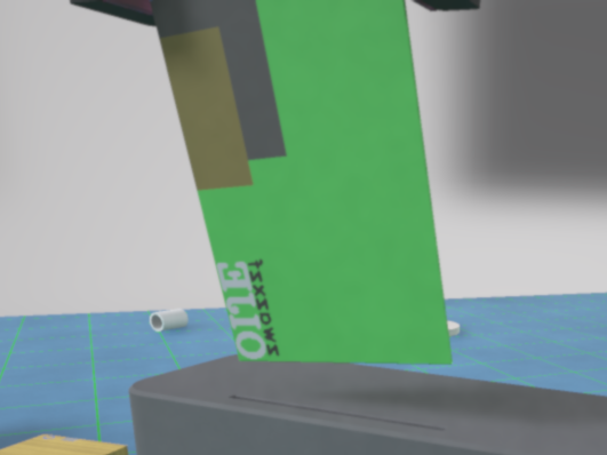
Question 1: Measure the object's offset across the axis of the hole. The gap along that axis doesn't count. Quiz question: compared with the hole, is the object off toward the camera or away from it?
Toward it
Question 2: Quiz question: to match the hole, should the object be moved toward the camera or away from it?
Away from it
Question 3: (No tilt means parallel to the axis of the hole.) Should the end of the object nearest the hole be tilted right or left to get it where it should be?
left
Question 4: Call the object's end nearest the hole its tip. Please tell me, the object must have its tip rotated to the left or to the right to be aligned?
To the left.
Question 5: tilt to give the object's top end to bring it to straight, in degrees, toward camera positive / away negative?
-2°
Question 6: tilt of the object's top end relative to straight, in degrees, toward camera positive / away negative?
+2°
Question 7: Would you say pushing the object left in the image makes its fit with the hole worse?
No
